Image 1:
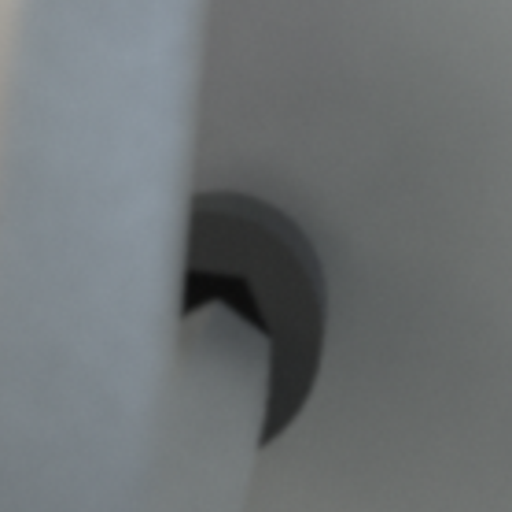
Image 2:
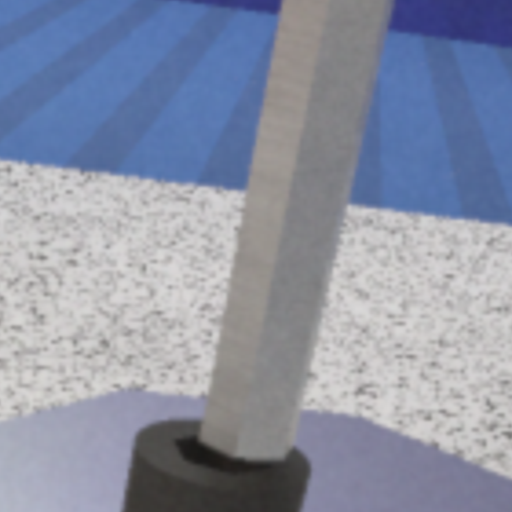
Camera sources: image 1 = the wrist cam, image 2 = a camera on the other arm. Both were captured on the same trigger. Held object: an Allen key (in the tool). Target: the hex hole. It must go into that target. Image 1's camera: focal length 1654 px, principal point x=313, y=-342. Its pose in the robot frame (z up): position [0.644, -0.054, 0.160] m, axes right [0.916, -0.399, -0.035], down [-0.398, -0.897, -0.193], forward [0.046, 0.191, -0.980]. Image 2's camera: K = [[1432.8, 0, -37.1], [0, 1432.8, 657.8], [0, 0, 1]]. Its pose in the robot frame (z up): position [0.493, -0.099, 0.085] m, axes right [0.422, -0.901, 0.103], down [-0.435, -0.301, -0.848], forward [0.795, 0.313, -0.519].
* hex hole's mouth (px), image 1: x=204, y=335
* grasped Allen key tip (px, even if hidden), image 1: x=211, y=369
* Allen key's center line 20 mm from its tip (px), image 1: x=183, y=437
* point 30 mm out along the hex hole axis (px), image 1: x=151, y=447
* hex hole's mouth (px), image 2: x=222, y=453
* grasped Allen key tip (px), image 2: x=245, y=447
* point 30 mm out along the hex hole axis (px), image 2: x=290, y=131
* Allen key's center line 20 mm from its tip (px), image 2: x=289, y=237
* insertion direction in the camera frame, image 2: [-0.10, 0.85, 0.52]
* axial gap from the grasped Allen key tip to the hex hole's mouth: 1.3 mm
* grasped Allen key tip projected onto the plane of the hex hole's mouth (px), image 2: x=242, y=459
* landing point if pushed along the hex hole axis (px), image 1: x=213, y=365
